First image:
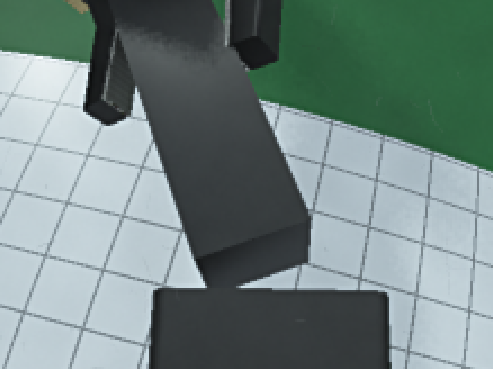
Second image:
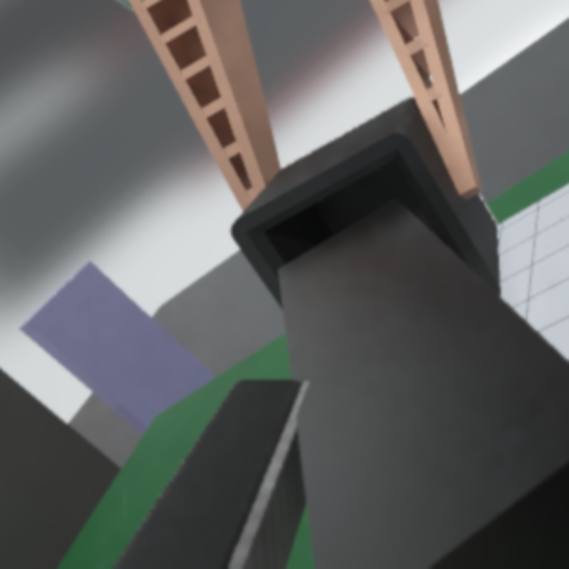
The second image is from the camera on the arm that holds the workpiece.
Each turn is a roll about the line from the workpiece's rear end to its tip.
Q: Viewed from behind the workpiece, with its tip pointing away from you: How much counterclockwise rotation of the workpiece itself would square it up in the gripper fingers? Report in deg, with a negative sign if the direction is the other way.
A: -29
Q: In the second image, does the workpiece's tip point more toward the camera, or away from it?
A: away
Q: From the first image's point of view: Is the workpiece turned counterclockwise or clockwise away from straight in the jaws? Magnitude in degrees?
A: clockwise, 29°
